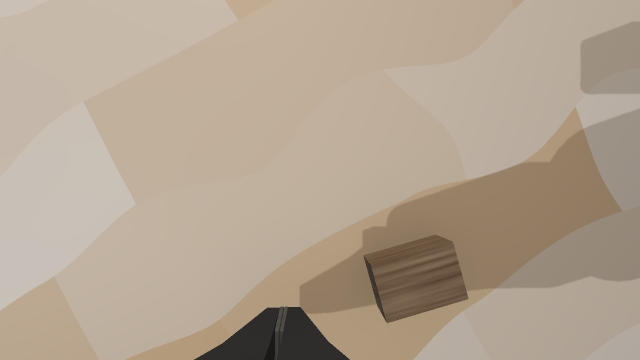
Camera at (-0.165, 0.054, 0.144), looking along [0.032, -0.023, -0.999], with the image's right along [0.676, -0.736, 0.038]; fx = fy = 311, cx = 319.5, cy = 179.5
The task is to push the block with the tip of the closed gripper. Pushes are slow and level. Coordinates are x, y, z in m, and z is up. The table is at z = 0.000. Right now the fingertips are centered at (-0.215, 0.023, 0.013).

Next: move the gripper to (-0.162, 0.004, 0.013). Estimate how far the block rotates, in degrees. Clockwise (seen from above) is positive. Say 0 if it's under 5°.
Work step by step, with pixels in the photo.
The push goes from (284, 321) to (399, 256).
In the photo, it goes mostly right.
The center of mass is at (412, 275). Projected to the push's height, it's at (416, 278).
The push's line passes above the center of mass.
Pushing right, above the center of mass, turns it clockwise.
Answer: 31

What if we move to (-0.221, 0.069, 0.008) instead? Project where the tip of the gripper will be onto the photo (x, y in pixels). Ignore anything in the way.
(196, 255)

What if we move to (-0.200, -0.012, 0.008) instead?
(366, 343)

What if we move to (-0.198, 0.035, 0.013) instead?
(290, 272)

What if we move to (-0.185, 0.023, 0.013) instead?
(332, 267)
